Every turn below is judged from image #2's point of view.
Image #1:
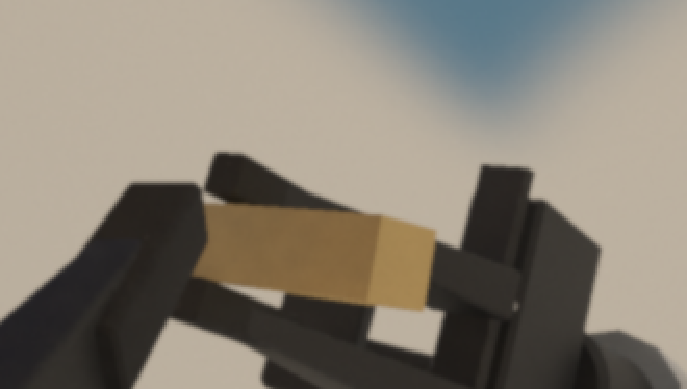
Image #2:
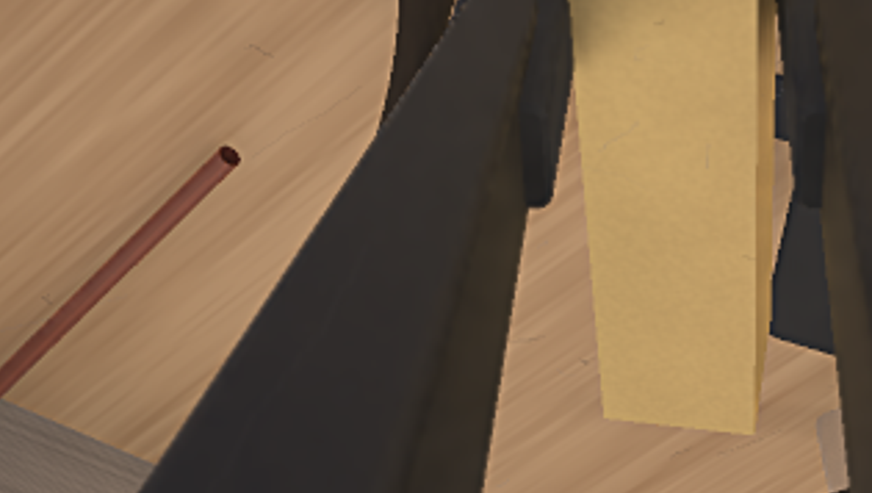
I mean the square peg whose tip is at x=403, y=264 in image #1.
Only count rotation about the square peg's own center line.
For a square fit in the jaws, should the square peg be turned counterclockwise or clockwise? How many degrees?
Counterclockwise, 8 deg
